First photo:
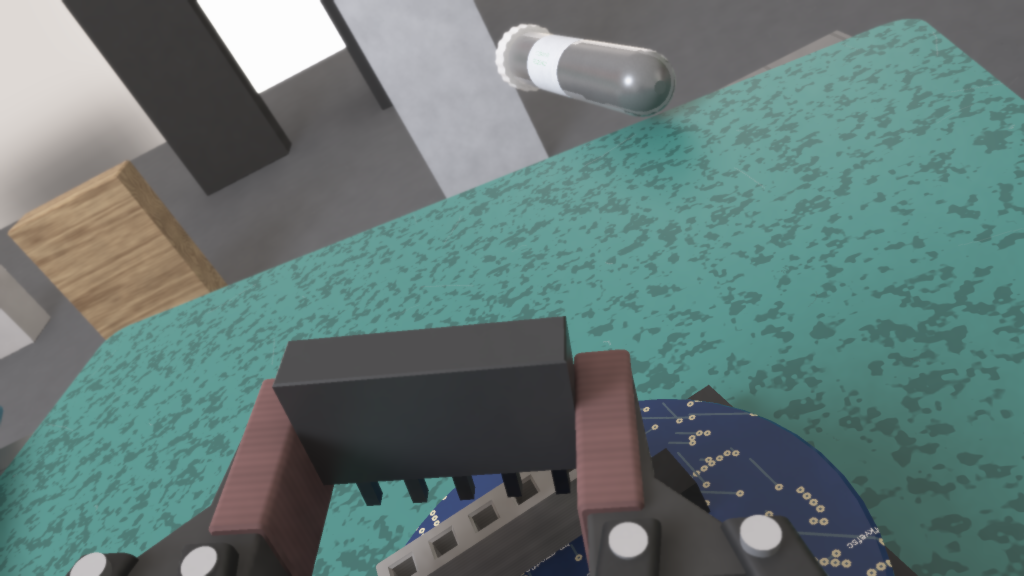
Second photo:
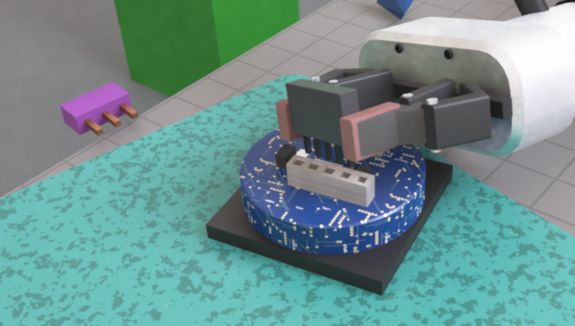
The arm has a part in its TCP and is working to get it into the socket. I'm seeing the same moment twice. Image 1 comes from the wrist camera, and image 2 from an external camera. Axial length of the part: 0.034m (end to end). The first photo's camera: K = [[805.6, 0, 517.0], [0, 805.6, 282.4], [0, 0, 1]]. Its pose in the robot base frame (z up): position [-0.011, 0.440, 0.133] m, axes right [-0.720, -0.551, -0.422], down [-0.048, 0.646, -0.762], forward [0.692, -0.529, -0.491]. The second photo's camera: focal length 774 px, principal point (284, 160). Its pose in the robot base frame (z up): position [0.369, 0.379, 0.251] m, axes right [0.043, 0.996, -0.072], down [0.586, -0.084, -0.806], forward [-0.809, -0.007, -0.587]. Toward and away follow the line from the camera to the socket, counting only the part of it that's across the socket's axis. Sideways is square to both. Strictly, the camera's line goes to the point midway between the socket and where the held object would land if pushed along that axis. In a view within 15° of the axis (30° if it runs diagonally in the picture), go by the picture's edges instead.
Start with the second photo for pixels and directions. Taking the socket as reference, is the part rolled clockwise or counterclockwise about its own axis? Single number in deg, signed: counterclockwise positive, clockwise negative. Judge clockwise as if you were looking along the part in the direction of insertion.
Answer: -26
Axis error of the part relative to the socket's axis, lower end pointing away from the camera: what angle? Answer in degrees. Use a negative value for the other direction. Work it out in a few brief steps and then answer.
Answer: If it were straight, the part would be seen about 54° from end-on
It's seen about 71° from end-on
Its back end leans 71 - 54 = 17° farther from the camera, so its lower end points closer to the camera
Final answer: -17
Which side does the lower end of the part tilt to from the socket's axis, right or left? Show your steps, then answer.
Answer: Lower end at (329, 159)
30 mm back along its center line: (320, 95)
If it were straight, that would be at (326, 102)
The difference has a component of 5.4 px left
At about 2.3 px/mm, that's 5.4 / 2.3 = 2.3 mm
Its back end leans asin(2.3 / 30) = 4° that way, so its lower end points right
Final answer: Right
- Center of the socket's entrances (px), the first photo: (483, 516)
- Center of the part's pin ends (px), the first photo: (467, 493)
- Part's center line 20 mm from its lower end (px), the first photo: (441, 416)
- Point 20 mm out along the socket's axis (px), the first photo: (427, 437)
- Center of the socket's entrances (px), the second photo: (329, 170)
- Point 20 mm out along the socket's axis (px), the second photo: (327, 133)
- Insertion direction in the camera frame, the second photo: [0.07, 0.81, 0.59]
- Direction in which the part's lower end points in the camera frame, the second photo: [0.14, 0.94, 0.32]
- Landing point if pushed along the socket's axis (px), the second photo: (329, 170)
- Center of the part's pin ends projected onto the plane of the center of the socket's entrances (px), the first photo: (483, 516)
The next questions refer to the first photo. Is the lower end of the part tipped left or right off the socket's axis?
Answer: Left
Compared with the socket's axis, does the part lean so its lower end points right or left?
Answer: Left
